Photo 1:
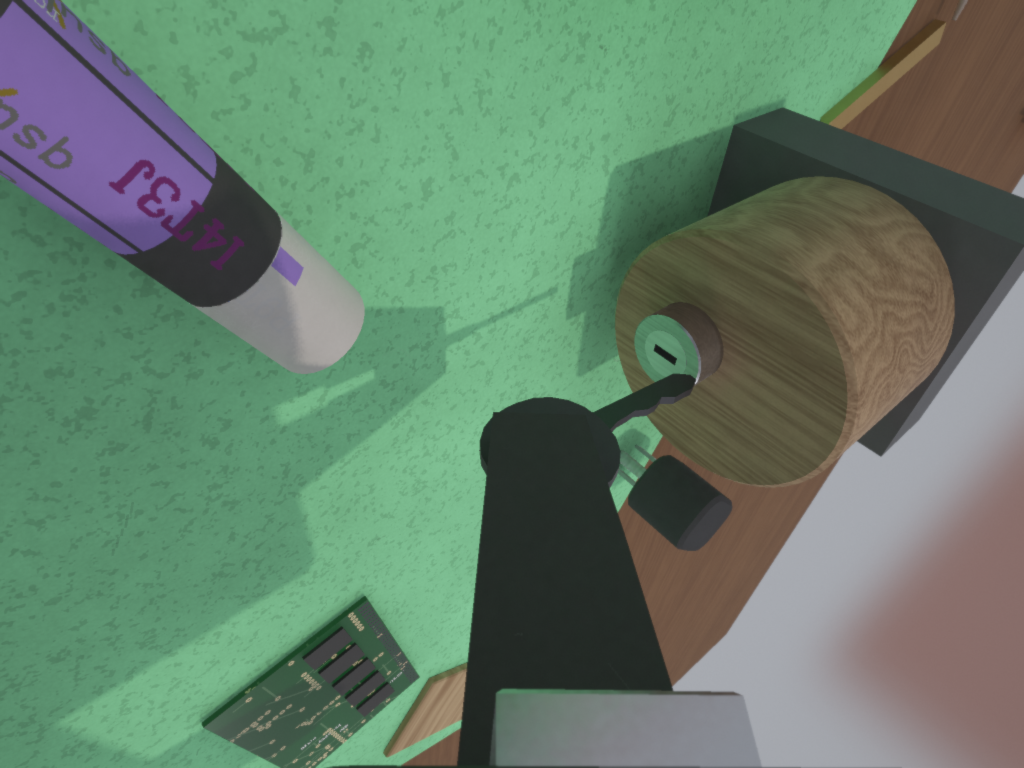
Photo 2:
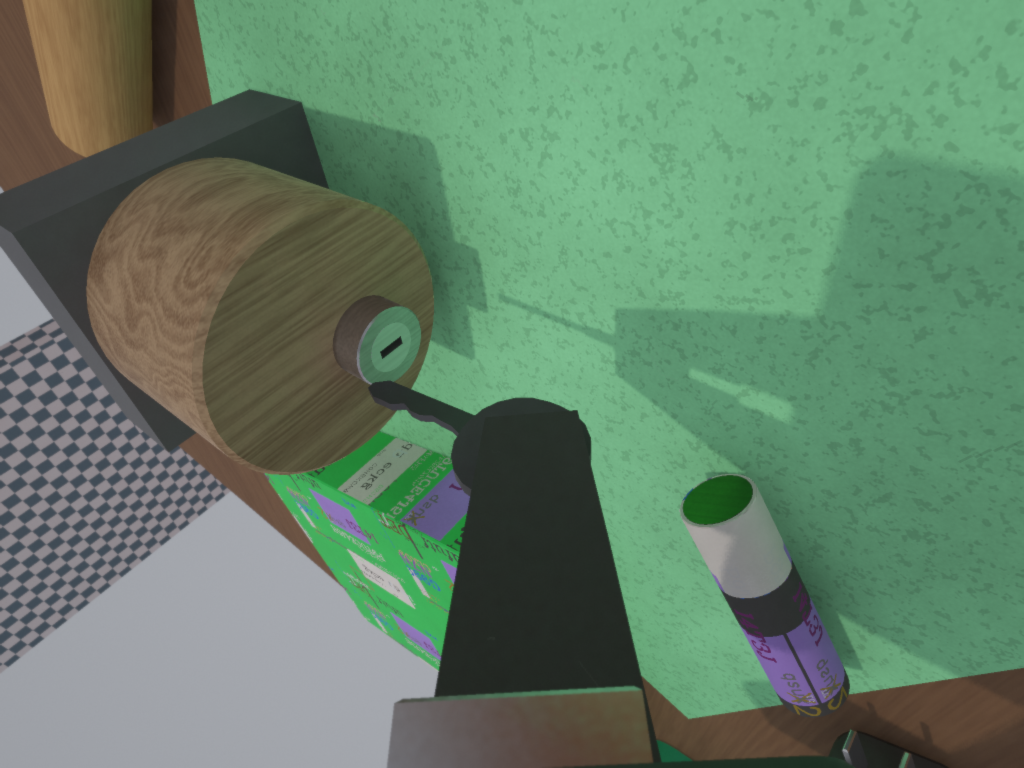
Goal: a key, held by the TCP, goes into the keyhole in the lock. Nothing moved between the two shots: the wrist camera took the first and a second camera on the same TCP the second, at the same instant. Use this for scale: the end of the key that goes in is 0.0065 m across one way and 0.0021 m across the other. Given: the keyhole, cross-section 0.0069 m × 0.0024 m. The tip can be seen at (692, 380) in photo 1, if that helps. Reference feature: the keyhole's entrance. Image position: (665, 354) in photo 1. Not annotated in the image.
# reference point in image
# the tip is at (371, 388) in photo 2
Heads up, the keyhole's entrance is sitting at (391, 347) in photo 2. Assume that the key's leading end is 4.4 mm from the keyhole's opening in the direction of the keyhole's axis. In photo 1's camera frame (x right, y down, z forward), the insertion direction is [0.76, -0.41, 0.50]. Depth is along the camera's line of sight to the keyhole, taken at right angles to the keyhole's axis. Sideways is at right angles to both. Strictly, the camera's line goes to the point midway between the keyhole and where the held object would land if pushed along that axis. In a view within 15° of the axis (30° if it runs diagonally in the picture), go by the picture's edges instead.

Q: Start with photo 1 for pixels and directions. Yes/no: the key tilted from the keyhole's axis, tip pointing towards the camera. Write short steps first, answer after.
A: Tip at (692, 380)
20 mm back along its center line: (626, 412)
If it were straight, that would be at (633, 418)
The difference has a component of 2.9 px away from the camera
At about 2.85 px/mm, that's 2.9 / 2.85 = 1.0 mm
Its back end leans asin(1.0 / 20) = 3° that way, so its tip points towards the camera
Answer: yes
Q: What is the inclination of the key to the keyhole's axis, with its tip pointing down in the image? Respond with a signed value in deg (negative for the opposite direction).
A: +5
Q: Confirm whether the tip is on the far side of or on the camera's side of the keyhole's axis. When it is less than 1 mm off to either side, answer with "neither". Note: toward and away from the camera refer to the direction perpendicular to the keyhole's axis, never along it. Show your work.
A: Photo 1: tip at (692, 380), keyhole at (665, 354)
Photo 2: tip at (371, 388), keyhole at (391, 347)
Let g be the gap along the axis, d the offset away from photo 1's camera, and s the offset downward in photo 1
s ≈ 8.5 mm
In photo 1 it looks -2.0 mm out along the axis: 0.74 g + 0.68 d - 0.02 s = -2.0
In photo 2 it looks 0.3 mm out along the axis: 0.75 g - 0.27 d - 0.6 s = 0.3
Solving: g = 4.5 mm, d = -7.6 mm
Answer: camera's side
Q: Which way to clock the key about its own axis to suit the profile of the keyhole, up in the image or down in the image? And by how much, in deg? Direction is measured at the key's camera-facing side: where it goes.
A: 0°
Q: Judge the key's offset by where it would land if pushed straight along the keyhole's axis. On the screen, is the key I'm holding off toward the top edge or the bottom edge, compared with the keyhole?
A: bottom
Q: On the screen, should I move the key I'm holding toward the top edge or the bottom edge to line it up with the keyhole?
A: top
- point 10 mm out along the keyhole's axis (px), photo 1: (637, 371)
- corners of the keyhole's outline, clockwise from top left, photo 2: (379, 351), (400, 335), (402, 343), (382, 359)
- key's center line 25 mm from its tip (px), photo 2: (459, 425)
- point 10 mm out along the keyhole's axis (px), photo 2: (420, 362)
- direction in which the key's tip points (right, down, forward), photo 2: [-0.84, -0.31, 0.45]
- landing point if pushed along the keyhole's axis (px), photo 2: (359, 381)
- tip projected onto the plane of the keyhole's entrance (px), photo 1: (704, 372)
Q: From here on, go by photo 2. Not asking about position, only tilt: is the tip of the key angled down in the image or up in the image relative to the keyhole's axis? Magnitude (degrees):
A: down, 5°
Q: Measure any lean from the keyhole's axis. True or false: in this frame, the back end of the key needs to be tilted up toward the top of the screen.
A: False
